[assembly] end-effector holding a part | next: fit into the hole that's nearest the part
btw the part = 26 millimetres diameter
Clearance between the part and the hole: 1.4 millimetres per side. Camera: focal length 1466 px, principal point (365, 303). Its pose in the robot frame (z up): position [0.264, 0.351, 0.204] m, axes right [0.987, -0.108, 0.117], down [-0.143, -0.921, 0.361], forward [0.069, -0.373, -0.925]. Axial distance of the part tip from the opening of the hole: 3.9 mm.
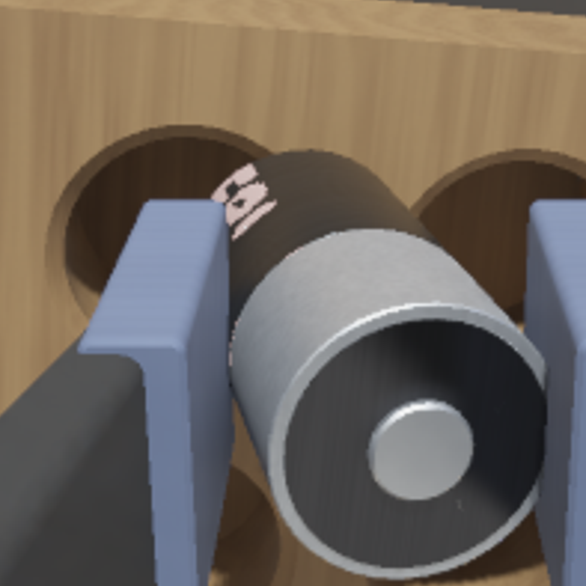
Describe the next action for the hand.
Swing the part's tail end 7° left, pivoting on its tip. Shift the part 13.1 mm left. Then slide it straight in.
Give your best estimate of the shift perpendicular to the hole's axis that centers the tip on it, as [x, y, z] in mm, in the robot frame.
[-13.1, 0.2, 0.0]
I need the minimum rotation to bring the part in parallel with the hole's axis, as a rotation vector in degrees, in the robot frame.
[-1, -7, 0]
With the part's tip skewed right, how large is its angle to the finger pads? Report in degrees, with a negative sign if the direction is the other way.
-14
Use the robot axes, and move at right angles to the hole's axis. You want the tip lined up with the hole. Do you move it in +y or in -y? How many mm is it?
0.2 mm +y
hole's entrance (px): (187, 260)
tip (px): (300, 257)
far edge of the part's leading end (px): (310, 359)
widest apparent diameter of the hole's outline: 247 px
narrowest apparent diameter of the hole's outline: 230 px
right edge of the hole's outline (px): (308, 246)
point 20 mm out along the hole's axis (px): (187, 324)
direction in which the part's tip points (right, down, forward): [-0.24, -0.35, 0.90]
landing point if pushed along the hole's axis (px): (297, 246)
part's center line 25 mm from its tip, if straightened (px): (318, 340)
